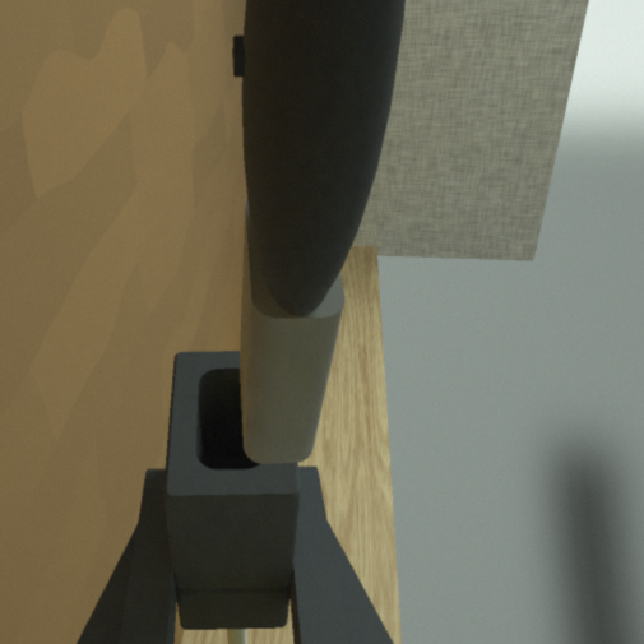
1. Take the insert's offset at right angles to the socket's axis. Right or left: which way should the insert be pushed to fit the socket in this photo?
It should be pushed to the left.
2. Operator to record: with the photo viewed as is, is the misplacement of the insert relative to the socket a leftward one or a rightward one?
Rightward
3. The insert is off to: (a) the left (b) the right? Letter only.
b
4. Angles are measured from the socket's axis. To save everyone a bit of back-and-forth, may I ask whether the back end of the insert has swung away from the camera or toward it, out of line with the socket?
Toward
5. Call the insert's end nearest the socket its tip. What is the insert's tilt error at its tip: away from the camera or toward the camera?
The tip is off by 8° away from the camera.
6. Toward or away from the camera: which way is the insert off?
Toward the camera
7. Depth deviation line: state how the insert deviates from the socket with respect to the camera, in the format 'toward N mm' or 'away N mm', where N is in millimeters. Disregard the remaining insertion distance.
toward 6.9 mm
